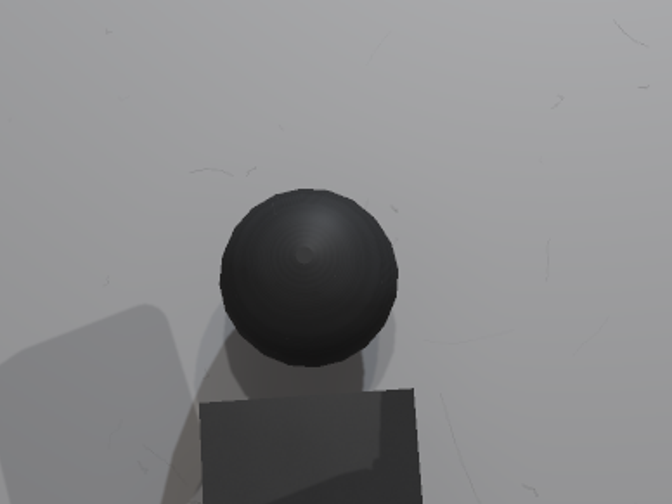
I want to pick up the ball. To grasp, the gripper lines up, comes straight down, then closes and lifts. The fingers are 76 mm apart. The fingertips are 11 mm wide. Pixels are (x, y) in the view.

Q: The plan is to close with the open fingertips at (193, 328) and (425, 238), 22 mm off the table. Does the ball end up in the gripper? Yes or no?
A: Yes
